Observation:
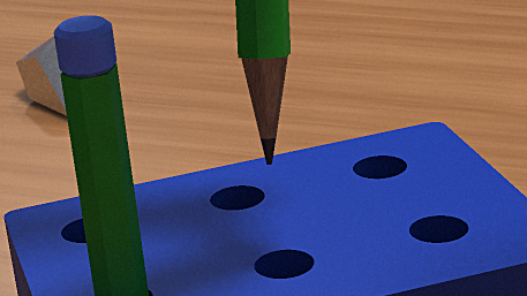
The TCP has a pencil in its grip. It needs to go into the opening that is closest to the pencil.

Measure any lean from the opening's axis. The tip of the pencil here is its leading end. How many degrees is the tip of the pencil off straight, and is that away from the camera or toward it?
14°, toward the camera

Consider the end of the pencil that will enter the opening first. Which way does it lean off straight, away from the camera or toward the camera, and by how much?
Toward the camera, 14°

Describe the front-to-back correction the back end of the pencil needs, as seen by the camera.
Leaning toward the camera

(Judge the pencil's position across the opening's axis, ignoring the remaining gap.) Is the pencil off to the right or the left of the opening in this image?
The left

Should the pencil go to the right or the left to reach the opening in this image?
The right

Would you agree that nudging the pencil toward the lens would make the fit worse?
No

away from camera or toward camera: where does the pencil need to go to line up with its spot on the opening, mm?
toward camera, 1.3 mm

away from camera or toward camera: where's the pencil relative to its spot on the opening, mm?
away from camera, 1.3 mm

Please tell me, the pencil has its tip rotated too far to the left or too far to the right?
Too far to the left.

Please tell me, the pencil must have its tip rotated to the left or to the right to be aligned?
To the right.
